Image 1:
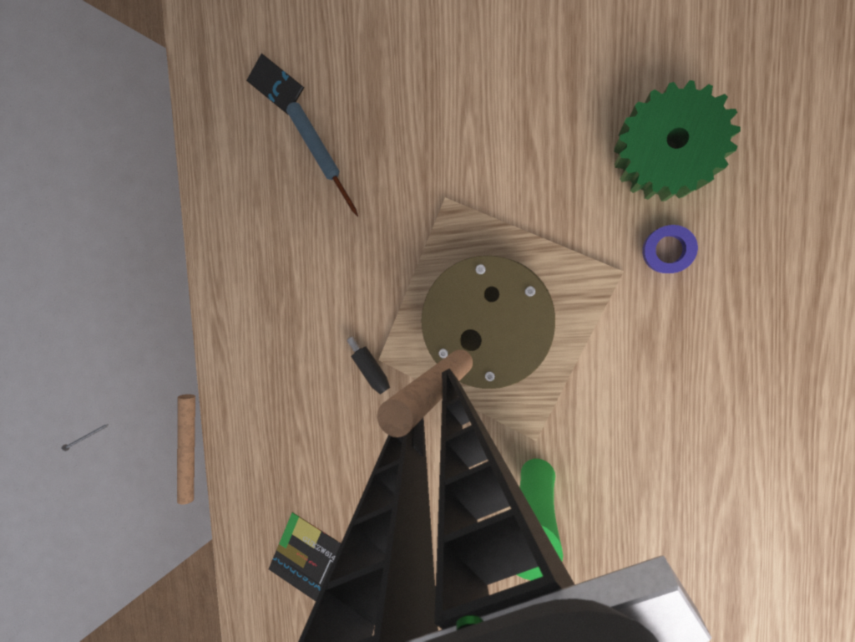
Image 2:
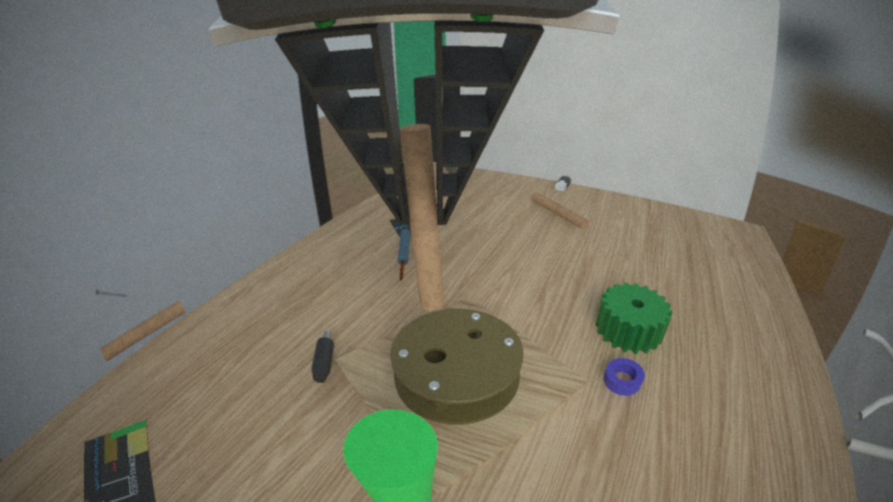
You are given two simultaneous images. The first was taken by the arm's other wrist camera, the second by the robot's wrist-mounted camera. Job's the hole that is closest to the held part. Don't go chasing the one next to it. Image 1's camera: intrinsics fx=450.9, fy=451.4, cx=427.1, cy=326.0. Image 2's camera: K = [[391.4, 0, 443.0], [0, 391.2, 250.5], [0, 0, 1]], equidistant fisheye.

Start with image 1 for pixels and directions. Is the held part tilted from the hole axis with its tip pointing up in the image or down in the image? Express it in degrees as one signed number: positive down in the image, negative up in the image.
-1
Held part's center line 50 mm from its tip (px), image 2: [422, 207]
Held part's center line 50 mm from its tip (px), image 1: [428, 389]
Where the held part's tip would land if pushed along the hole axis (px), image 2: [435, 361]
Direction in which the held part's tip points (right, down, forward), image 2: [0.07, 0.86, 0.50]
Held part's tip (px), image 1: [460, 361]
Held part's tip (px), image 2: [432, 302]
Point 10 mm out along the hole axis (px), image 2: [434, 342]

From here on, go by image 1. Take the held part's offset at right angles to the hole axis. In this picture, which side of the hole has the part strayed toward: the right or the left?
It has strayed toward the right.
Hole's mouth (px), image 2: [435, 355]
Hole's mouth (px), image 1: [470, 340]
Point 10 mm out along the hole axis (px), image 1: [467, 342]
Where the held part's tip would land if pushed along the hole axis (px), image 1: [475, 348]

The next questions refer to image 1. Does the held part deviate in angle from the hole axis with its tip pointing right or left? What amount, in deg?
Right, 2 degrees

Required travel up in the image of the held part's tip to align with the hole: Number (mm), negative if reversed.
4.3

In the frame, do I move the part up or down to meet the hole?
up
